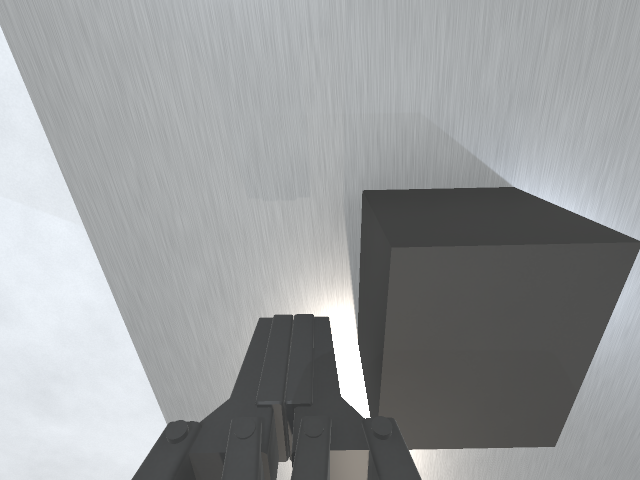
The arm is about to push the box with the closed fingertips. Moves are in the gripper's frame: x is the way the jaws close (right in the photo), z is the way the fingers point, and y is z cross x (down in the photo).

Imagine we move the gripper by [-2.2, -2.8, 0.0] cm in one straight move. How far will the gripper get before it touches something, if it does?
All the way

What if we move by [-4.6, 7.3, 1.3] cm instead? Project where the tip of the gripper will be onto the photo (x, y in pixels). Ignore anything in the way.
[212, 439]

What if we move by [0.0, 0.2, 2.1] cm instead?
[298, 310]
